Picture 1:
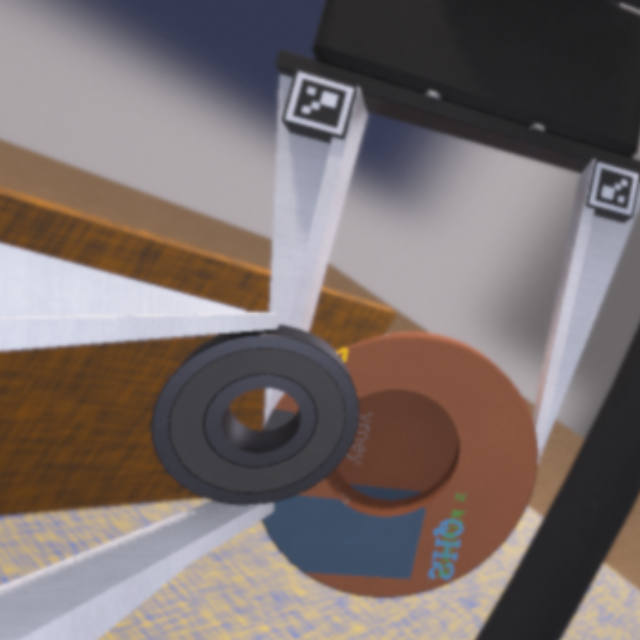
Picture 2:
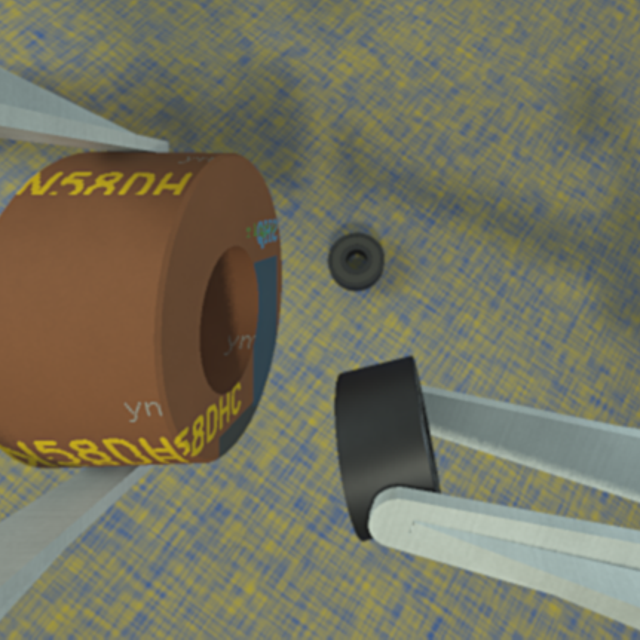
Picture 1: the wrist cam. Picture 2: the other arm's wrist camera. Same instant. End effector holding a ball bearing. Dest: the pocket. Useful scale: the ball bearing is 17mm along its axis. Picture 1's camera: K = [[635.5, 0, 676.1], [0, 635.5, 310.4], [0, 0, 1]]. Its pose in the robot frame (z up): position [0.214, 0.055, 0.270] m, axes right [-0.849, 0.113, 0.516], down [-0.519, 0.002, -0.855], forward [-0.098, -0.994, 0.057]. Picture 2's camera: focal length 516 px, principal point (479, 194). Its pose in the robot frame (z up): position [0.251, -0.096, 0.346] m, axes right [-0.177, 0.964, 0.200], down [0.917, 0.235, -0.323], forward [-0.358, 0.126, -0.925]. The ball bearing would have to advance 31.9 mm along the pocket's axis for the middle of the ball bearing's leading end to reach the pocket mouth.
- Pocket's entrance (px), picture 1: (393, 452)
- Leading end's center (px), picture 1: (265, 401)
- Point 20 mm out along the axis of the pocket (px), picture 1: (387, 468)
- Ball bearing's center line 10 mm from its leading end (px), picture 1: (264, 412)
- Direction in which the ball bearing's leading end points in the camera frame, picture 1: [-0.51, -0.11, 0.85]
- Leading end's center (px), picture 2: (353, 451)
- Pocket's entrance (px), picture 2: (233, 317)
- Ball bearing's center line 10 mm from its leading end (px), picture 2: (397, 439)
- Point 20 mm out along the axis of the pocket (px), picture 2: (315, 316)
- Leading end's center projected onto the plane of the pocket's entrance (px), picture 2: (205, 456)
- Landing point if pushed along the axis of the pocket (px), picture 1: (296, 385)
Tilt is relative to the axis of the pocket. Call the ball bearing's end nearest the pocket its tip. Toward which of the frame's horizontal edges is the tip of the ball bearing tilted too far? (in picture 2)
Toward the bottom edge
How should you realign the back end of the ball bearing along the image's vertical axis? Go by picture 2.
Tilt it down
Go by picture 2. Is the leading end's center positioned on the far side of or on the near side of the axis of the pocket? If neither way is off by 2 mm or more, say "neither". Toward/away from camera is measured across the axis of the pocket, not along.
Near side
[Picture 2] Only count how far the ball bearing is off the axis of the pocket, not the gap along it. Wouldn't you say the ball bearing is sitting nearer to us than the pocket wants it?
Yes
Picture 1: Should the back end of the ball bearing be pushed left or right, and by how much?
Left, 11°
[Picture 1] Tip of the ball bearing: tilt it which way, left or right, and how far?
11° to the right
